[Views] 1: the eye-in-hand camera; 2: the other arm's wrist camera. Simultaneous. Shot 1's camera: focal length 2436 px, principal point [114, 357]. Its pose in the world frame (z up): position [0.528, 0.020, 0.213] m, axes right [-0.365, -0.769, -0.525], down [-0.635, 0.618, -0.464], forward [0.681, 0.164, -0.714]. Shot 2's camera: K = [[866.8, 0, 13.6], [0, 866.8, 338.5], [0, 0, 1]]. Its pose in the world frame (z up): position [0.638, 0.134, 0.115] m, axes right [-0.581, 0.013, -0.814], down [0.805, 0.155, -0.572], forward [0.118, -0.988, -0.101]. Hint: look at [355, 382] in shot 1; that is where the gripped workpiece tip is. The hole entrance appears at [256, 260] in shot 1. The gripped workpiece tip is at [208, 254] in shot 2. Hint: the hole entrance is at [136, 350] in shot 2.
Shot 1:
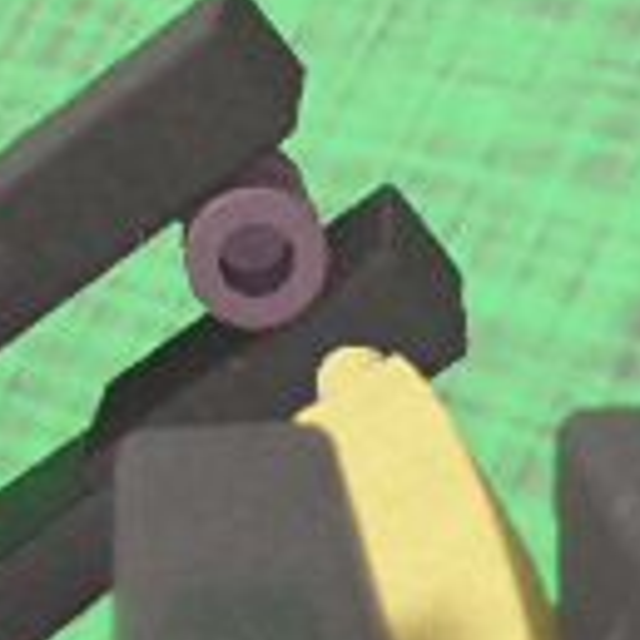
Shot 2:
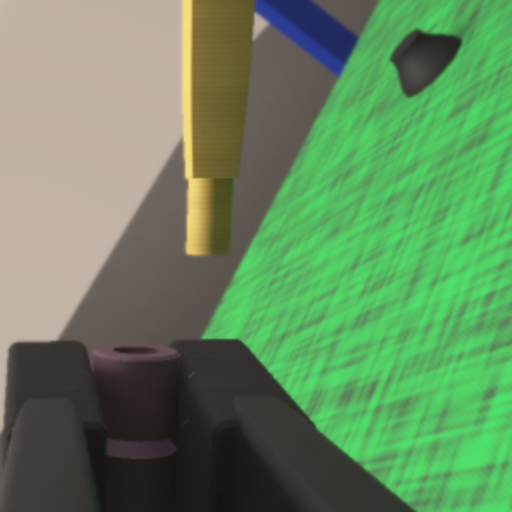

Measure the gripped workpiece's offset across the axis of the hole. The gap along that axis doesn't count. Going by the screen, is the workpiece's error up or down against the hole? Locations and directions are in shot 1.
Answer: The error is down on the screen.

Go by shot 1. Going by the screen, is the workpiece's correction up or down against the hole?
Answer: The correction is up on the screen.
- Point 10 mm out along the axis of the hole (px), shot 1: [264, 292]
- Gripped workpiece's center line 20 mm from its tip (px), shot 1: [386, 473]
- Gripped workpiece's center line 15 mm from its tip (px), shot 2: [213, 119]
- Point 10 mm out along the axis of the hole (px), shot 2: [138, 263]
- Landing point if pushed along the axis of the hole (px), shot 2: [204, 349]
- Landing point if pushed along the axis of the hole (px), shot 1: [340, 340]
